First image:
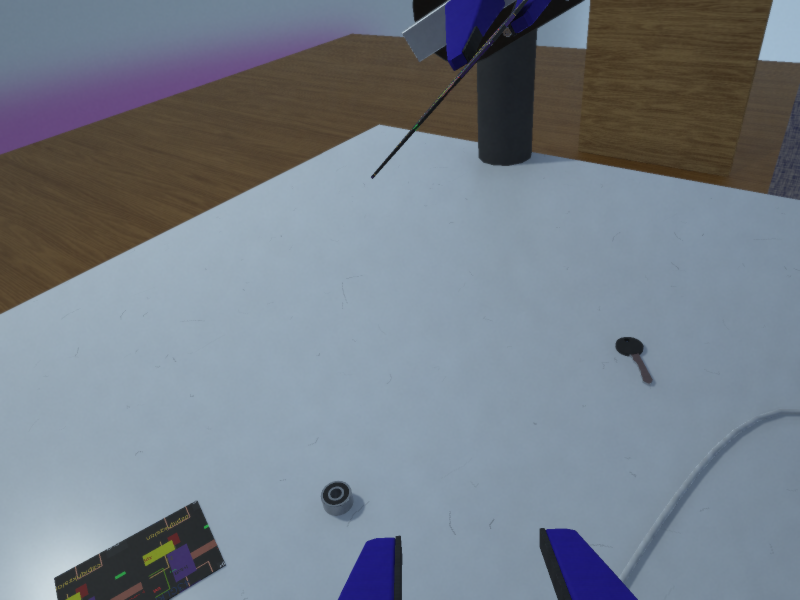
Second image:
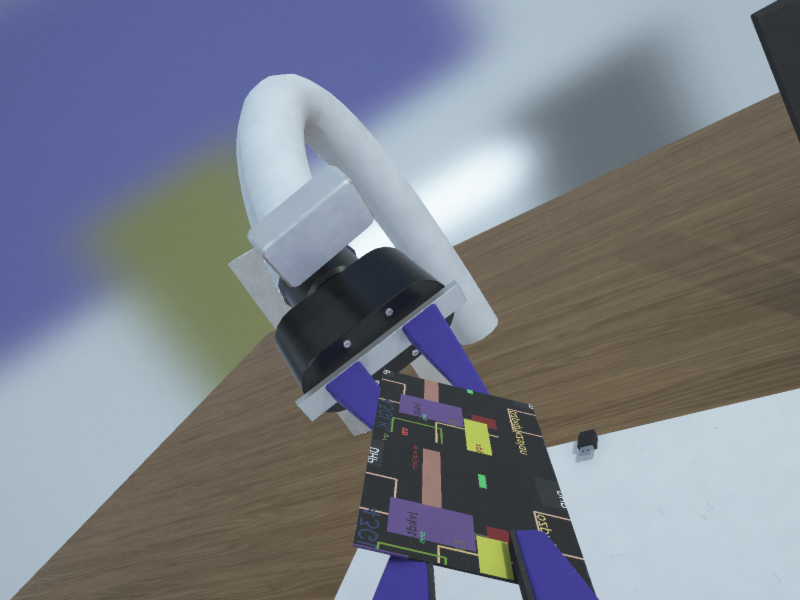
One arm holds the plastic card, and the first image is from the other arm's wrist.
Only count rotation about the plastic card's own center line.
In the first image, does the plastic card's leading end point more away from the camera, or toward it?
toward
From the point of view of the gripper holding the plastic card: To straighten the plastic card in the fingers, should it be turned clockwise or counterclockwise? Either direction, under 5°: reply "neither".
counterclockwise
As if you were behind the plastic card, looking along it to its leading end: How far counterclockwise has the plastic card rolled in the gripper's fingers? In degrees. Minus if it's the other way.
-17
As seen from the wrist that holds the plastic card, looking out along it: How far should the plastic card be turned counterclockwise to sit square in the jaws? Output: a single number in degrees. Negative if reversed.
17
